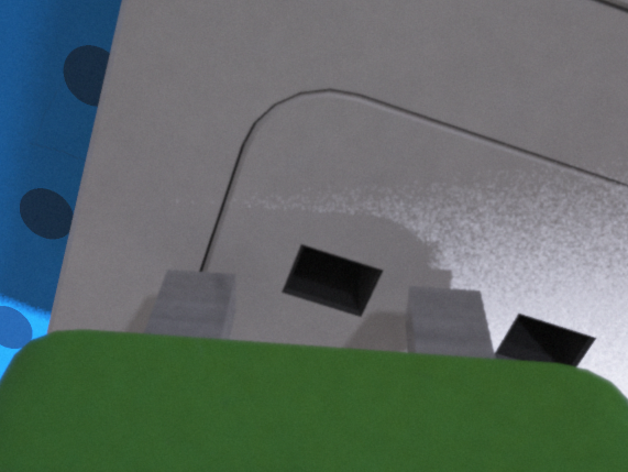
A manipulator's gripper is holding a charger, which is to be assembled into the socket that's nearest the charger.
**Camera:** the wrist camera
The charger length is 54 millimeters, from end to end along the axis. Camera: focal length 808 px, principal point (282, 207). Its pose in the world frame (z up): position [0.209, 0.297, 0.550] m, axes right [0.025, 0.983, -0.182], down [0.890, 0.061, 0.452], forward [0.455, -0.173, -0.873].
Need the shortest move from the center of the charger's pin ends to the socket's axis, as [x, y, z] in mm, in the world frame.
[4.2, 11.2, -1.4]
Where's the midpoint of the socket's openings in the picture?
(439, 315)
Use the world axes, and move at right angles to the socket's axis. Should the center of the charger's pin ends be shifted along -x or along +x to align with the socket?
+x
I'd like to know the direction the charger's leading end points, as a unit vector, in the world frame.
[-0.04, -0.10, -0.99]
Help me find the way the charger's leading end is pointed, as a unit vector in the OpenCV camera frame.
[0.08, -0.49, 0.87]
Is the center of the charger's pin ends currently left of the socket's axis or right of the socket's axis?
Left
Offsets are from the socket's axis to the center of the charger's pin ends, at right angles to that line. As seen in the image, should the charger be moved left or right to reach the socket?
Right
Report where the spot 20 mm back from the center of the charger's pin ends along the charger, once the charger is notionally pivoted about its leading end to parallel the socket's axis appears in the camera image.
(312, 460)
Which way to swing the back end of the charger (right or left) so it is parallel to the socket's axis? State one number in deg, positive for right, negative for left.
+1
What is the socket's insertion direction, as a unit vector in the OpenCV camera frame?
[0.07, -0.49, 0.87]
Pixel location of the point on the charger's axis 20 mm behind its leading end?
(309, 459)
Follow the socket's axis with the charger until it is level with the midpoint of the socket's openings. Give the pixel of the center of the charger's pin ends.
(322, 277)
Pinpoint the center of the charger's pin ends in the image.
(321, 294)
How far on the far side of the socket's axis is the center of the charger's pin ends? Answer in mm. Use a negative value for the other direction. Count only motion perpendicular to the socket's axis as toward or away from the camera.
-5.0
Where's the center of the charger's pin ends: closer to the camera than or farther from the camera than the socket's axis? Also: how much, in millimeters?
Closer, 5.0 mm
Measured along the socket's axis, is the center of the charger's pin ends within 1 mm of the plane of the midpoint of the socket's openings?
No
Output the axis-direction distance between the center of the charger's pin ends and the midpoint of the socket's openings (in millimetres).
2.9 mm
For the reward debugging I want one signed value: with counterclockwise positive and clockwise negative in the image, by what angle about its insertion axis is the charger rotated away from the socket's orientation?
17°
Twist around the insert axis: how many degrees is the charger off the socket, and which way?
17°, counterclockwise
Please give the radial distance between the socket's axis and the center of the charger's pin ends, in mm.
12.0 mm
